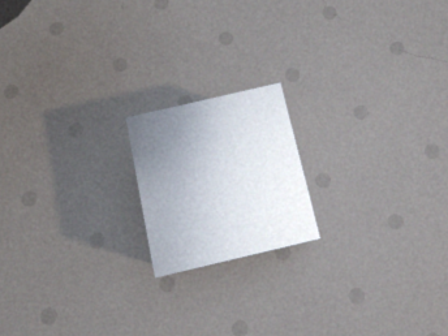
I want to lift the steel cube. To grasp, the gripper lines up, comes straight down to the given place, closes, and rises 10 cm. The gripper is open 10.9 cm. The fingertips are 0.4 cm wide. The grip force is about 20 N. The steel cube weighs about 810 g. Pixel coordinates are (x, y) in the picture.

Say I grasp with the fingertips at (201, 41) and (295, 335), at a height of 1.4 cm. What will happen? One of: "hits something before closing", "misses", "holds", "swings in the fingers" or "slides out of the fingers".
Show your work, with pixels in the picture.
Way in: clear.
The fingers overlap it by 3.4 cm from their tips.
Width at the pads: 4.7 cm
Once gripped, the pads press on it head-on.
Weight: about 810 g
Center of mass: (226, 186), 0.7 cm horizontally from the middle of where it's gripped
The pads can hold that.
Answer: holds
